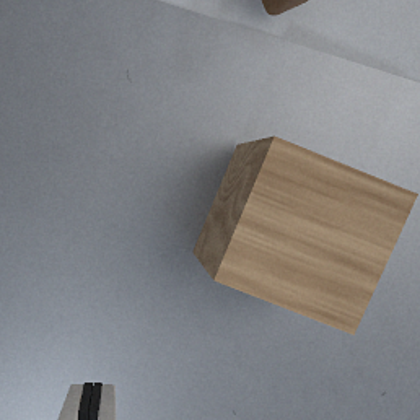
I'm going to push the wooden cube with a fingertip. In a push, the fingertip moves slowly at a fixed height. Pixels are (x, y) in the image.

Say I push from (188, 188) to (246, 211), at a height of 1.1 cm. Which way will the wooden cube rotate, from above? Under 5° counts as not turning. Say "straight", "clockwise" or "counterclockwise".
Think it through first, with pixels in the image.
In the image, it goes mostly right.
The center of mass is at (287, 227). Projected to the push's height, it's at (274, 222).
The push's line passes through the center of mass.
Pushing right, through the center of mass, slides it with almost no turn.
Answer: straight
